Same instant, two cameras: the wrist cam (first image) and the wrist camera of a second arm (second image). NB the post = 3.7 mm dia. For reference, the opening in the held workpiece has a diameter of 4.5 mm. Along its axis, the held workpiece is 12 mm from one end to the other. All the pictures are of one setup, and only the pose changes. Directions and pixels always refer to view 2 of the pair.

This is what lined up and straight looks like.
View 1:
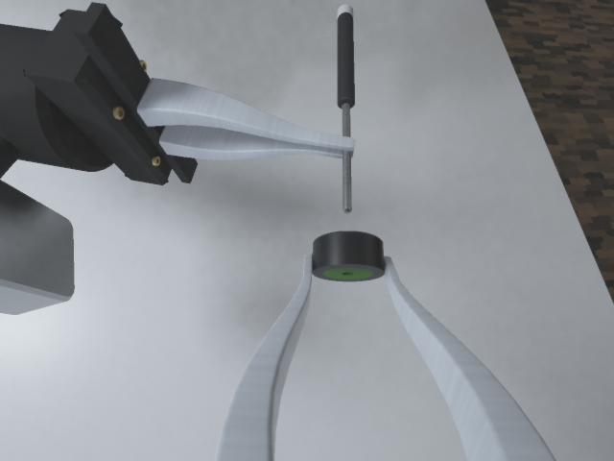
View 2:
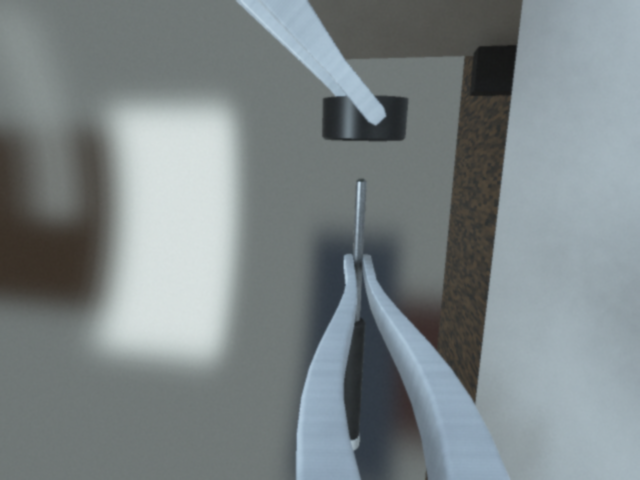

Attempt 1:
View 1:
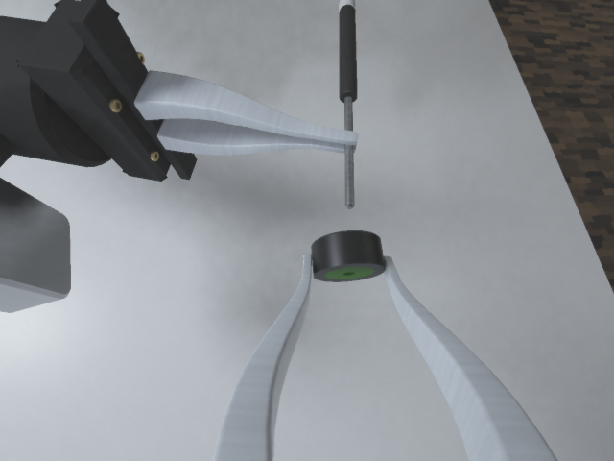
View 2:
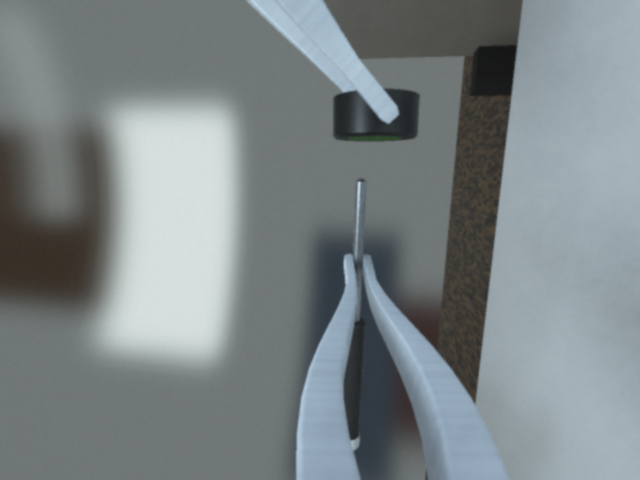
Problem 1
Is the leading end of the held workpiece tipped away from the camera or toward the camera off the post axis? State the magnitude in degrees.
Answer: 6° toward

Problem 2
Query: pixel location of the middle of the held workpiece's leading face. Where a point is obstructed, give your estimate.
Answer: [374, 138]

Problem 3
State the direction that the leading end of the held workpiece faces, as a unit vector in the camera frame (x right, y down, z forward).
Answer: [0.00, 0.98, 0.21]

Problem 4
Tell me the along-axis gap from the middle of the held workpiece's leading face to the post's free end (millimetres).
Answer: 13.2
